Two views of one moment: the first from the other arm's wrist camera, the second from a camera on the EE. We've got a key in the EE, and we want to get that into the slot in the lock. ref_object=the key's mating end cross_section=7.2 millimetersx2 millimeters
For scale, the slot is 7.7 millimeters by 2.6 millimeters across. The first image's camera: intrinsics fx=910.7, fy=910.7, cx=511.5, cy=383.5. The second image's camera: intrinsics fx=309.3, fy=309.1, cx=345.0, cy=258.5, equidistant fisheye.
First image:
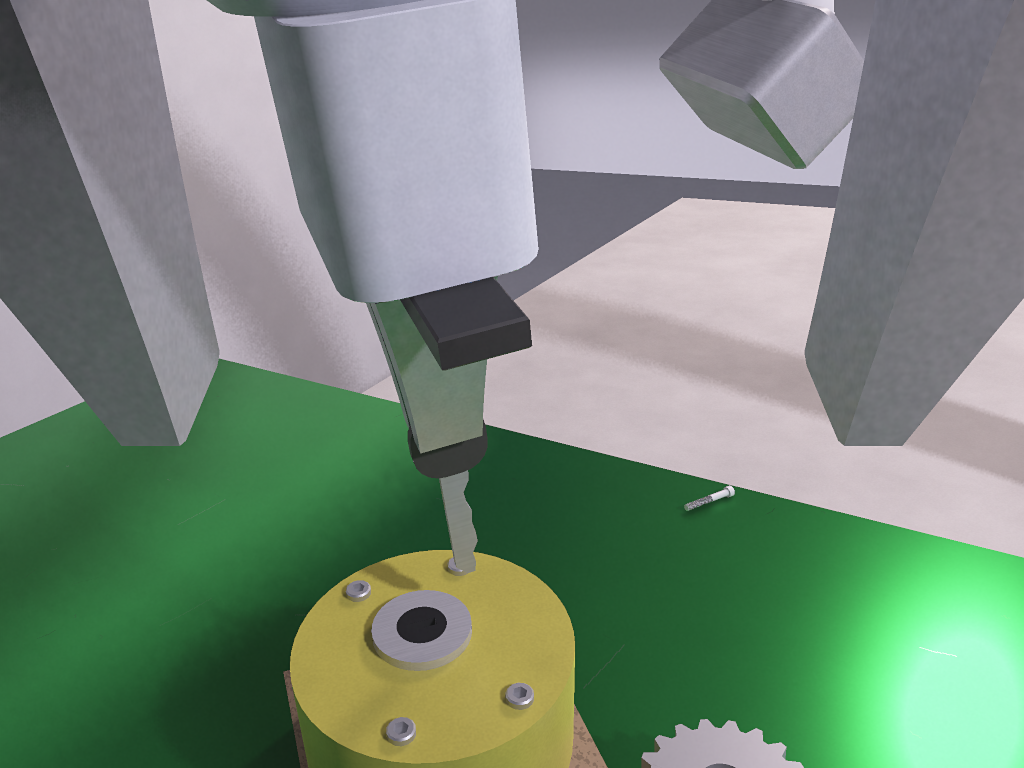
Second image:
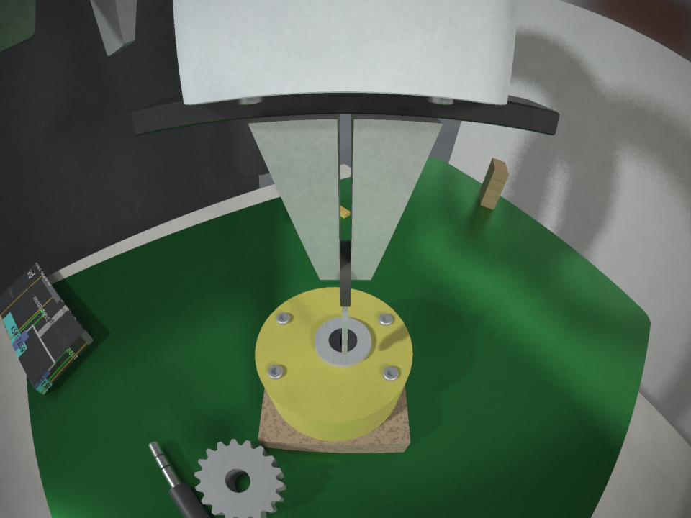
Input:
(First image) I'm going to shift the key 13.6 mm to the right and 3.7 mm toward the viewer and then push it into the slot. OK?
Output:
Not yet. That move goes the wrong way. Swing the key's tail end 5 degrees to the right, pivoting on its tip. Shift the key 13.6 mm to the left and 3.7 mm toward the viewer. Then push it straight in.
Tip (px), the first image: (470, 569)
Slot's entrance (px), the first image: (421, 624)
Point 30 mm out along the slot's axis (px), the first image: (413, 534)
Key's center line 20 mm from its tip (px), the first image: (459, 509)
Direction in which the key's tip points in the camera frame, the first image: [0.10, 0.85, 0.52]
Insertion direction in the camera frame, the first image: [0.02, 0.87, 0.50]
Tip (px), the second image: (344, 352)
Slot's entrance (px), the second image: (343, 340)
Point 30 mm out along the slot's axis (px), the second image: (343, 298)
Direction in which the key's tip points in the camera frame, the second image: [-0.01, 0.78, 0.62]
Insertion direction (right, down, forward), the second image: [-0.01, 0.73, 0.69]
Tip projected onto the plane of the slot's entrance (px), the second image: (344, 367)
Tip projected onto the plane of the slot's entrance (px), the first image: (472, 609)
